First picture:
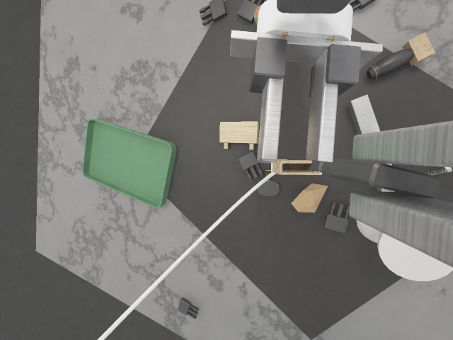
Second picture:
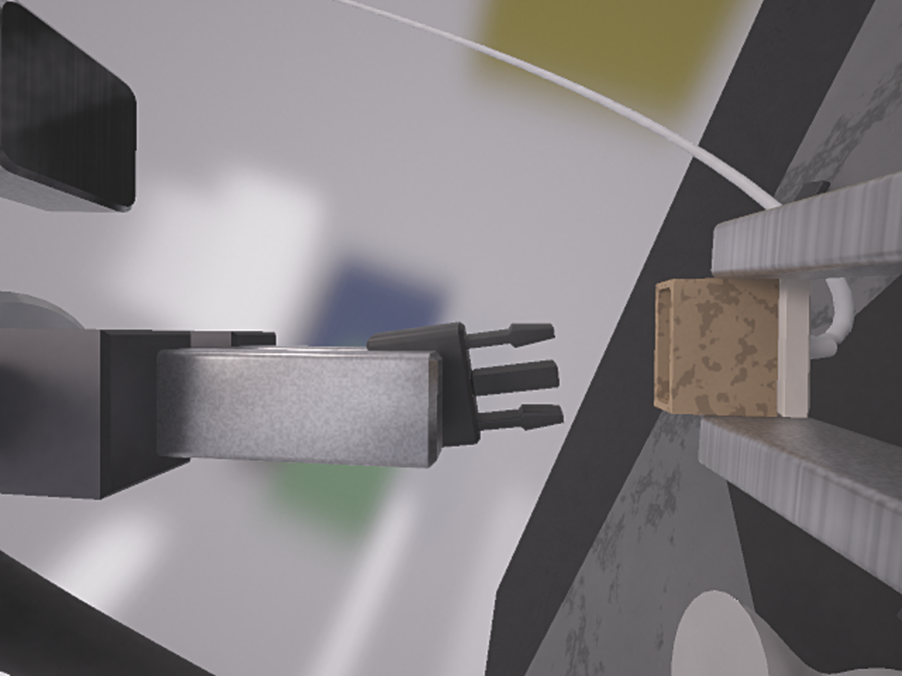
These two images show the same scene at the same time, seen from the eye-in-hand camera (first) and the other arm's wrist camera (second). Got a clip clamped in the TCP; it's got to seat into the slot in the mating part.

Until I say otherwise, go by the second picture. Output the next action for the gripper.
Tilt the clip's rear end 8° up in the image and 2° closer to the camera, pivoting on its tip. Twist it 12° counterclockwise, as seen from its rear end. Shift the clip 6.5 mm up in the image and 0.7 mm farther from the camera. Then guide it straight in.
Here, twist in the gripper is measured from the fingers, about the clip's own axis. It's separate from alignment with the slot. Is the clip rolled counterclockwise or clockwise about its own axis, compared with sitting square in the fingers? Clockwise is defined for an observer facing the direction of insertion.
Clockwise
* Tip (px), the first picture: [328, 168]
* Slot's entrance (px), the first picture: [301, 167]
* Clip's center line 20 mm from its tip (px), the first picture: [357, 173]
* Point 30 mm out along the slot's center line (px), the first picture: [323, 171]
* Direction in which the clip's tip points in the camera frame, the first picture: [-0.15, -0.11, 0.98]
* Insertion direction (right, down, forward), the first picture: [-0.01, -0.08, 1.00]
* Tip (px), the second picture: [557, 372]
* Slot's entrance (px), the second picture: [663, 345]
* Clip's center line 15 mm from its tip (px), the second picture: [492, 380]
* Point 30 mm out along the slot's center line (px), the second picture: [528, 344]
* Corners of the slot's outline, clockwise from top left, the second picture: [658, 289], [670, 286], [669, 405], [656, 400]
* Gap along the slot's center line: 23.5 mm
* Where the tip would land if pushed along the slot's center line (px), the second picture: [665, 374]
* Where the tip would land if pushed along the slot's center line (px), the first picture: [310, 166]
